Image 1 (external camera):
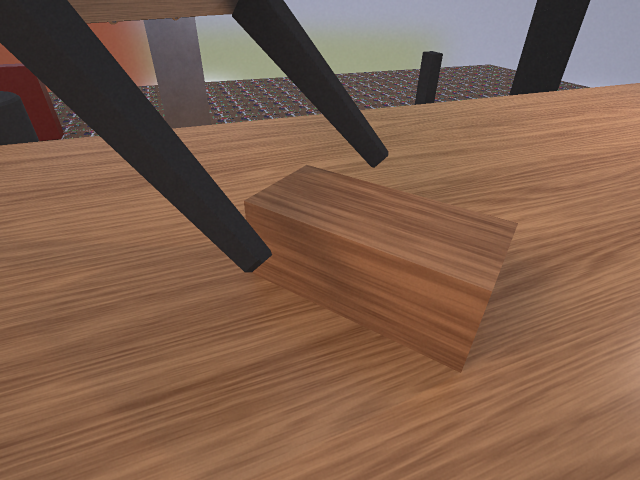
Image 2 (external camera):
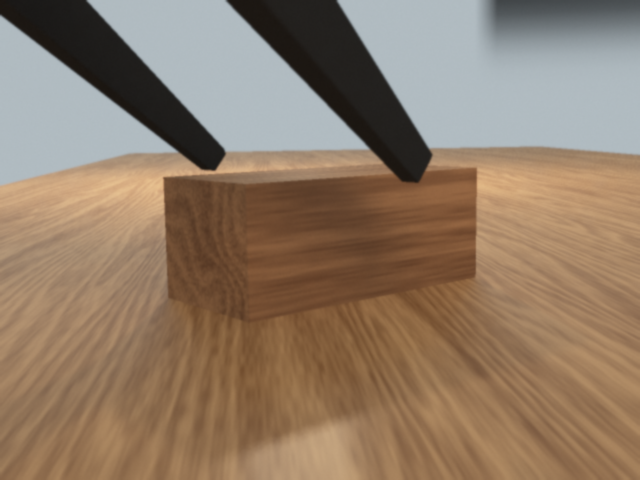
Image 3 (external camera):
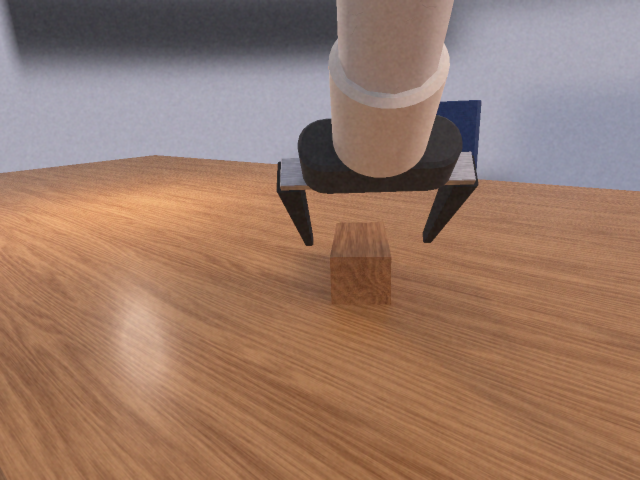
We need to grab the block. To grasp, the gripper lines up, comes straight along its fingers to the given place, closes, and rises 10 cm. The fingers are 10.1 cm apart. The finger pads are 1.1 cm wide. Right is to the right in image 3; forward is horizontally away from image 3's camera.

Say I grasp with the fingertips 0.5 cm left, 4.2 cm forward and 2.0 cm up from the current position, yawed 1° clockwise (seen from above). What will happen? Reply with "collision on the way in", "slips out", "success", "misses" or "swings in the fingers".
misses
